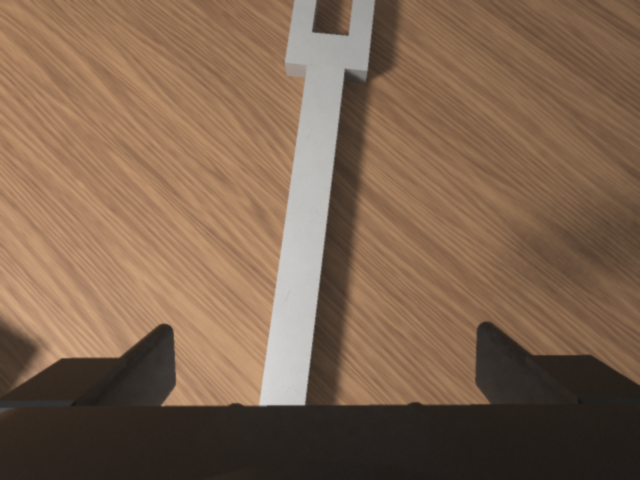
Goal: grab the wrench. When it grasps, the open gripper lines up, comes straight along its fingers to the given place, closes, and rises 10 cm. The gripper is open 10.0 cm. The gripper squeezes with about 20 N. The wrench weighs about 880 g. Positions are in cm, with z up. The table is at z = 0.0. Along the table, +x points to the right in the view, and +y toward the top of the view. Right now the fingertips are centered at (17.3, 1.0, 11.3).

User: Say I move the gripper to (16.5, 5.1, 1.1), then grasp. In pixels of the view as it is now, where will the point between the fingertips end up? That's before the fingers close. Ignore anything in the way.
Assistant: (309, 280)

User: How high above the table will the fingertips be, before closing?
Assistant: 1.1 cm

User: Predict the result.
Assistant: It swings in the fingers, since they grip too far from its center of mass.
